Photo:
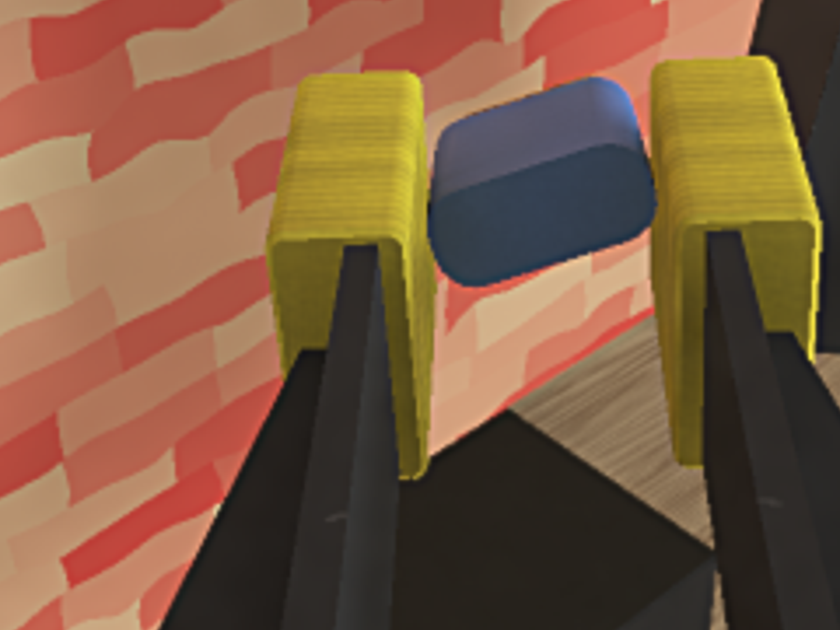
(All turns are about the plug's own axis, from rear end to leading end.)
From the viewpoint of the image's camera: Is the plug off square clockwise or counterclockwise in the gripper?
Counterclockwise

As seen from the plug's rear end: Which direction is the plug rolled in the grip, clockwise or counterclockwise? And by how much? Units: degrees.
16 degrees counterclockwise

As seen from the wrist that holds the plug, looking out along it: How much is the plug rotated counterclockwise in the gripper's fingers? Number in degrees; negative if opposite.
16

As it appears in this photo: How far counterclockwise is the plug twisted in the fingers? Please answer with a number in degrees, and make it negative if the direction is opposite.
16
